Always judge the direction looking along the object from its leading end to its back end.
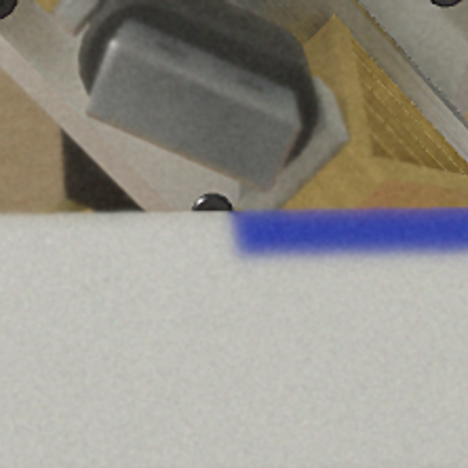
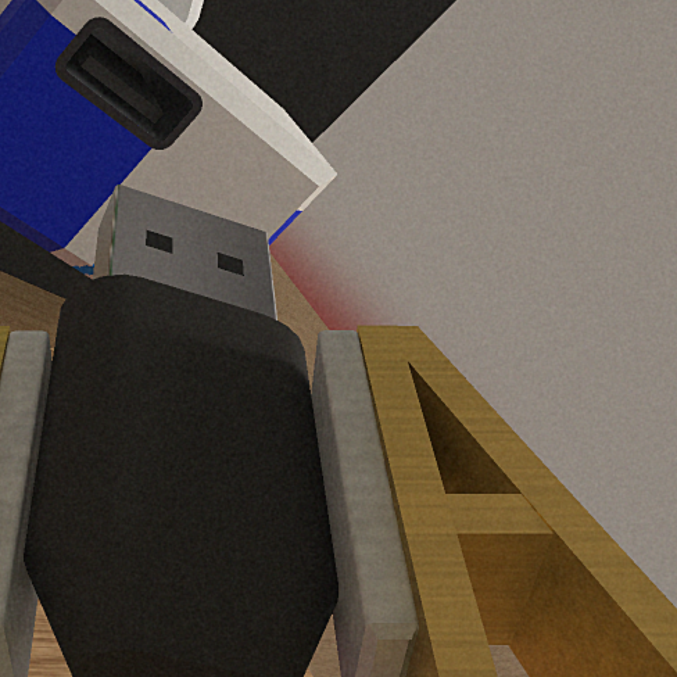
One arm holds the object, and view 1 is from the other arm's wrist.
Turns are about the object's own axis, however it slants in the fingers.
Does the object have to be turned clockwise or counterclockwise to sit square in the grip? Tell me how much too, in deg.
21° clockwise
